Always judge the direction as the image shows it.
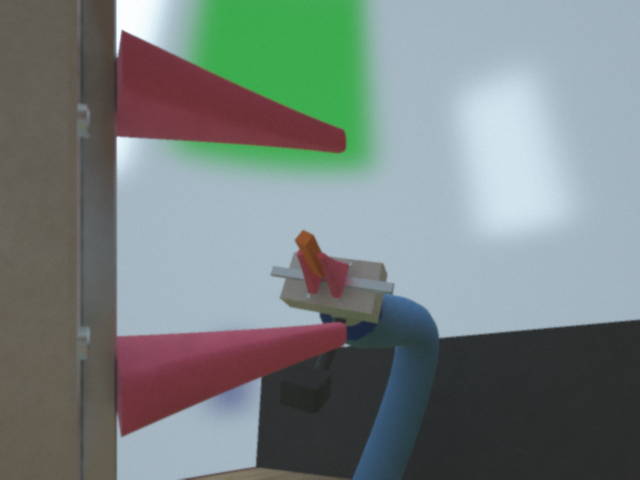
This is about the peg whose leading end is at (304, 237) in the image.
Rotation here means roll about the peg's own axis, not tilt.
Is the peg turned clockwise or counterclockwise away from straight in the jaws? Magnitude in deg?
clockwise, 20°
